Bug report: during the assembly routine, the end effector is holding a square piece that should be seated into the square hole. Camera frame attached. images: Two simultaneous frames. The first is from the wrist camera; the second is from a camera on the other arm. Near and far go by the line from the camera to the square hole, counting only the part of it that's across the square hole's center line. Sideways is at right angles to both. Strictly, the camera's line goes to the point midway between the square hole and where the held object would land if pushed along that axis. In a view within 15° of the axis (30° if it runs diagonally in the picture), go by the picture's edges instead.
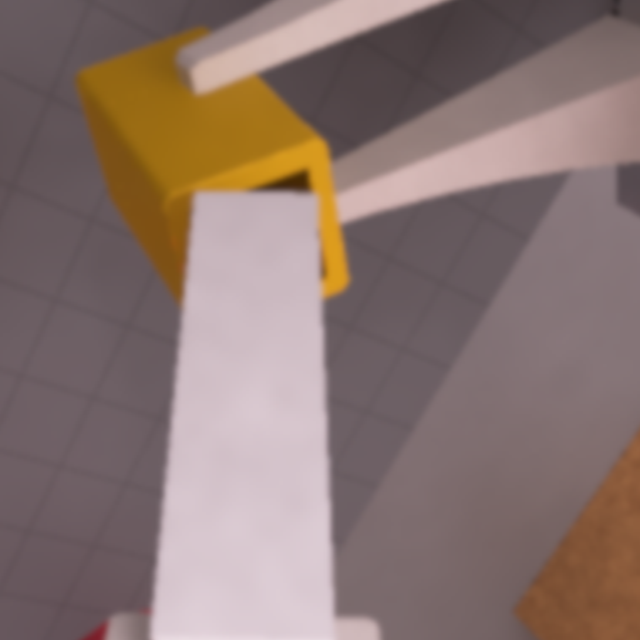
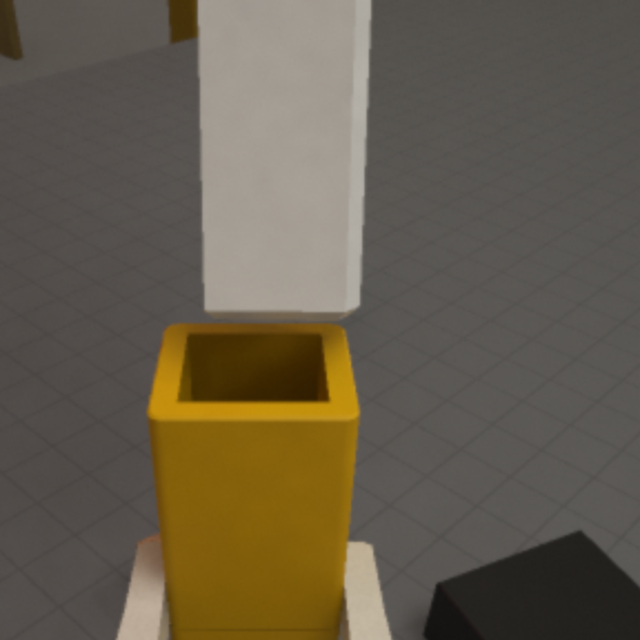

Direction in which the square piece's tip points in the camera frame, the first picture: [0.03, -0.73, 0.68]

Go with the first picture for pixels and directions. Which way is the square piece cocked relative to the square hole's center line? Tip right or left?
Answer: Right
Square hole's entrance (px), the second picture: (253, 365)
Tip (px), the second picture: (286, 316)
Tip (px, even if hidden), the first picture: (255, 243)
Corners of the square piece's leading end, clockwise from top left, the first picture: (203, 194), (309, 196), (304, 289), (204, 287)
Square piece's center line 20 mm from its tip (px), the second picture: (288, 164)

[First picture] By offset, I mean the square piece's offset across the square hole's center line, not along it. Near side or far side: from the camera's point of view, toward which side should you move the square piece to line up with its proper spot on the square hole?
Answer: Far side
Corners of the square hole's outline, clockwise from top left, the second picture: (187, 333), (321, 333), (330, 402), (176, 402)
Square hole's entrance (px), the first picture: (261, 246)
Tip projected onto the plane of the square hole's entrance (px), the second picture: (285, 357)
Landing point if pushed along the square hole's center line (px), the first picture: (242, 226)
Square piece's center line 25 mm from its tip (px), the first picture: (252, 332)

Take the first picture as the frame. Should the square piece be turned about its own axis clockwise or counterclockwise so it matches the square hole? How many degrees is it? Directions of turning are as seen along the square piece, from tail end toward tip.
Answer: 12 degrees counterclockwise
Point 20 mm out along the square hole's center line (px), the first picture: (305, 300)
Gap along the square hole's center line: 0.0065 m
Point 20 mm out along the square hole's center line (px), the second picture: (252, 227)

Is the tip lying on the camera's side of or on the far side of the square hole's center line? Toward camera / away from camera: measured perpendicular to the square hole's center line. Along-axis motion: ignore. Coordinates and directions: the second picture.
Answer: Far side
